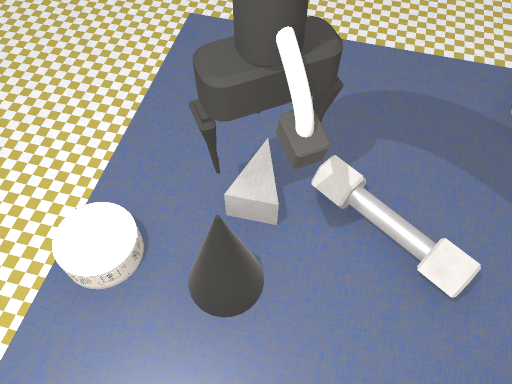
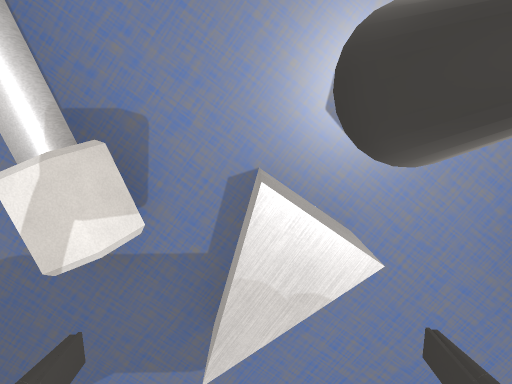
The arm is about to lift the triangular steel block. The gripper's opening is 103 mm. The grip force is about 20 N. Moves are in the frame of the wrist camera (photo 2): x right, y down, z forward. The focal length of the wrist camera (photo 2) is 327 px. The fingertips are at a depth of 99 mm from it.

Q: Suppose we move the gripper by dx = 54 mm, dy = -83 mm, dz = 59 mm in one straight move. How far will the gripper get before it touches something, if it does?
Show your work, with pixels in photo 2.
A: Path of the gripper's tip: [254, 344] to [366, 116]
Height above the table: 76 mm to 3 mm
After 79 mm, a finger hits the cone at [463, 153].
Answer: About 79 mm
